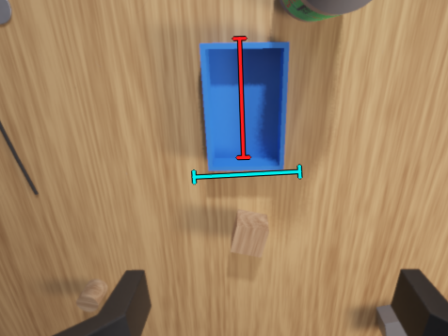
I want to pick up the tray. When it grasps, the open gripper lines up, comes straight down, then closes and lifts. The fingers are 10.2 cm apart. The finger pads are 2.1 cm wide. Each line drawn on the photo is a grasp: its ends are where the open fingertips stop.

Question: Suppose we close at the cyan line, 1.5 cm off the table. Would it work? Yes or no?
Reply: No
